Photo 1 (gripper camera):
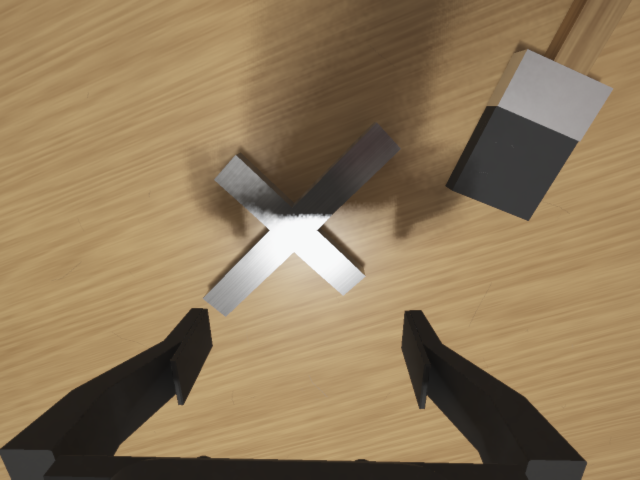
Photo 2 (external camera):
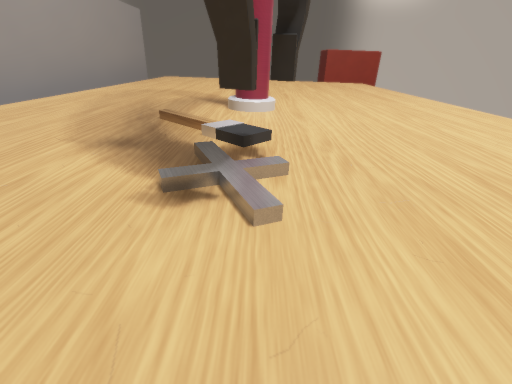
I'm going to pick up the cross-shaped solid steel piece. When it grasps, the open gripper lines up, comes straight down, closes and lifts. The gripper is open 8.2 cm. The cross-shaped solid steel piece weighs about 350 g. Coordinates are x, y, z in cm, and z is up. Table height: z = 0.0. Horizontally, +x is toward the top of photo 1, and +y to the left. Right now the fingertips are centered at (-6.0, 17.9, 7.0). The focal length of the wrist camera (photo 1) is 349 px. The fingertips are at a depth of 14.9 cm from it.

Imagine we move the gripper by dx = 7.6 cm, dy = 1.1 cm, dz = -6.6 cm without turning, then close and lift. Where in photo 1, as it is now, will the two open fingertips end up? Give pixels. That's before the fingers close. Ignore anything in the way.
(215, 134) and (369, 133)

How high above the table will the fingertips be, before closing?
0.4 cm

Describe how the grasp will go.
A finger hits the cross-shaped solid steel piece on the way in.

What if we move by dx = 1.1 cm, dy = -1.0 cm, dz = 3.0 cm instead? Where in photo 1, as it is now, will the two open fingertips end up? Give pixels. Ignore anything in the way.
(210, 352) and (453, 355)

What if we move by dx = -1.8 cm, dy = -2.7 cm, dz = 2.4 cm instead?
(266, 403) and (483, 407)

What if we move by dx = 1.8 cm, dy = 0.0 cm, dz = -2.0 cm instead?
(220, 268) and (397, 269)

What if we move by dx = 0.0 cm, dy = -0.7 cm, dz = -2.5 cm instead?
(240, 298) and (406, 299)

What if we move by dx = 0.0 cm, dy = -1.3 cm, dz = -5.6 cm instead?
(263, 271) and (405, 271)

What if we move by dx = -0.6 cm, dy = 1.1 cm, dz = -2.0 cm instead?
(202, 313) and (370, 315)
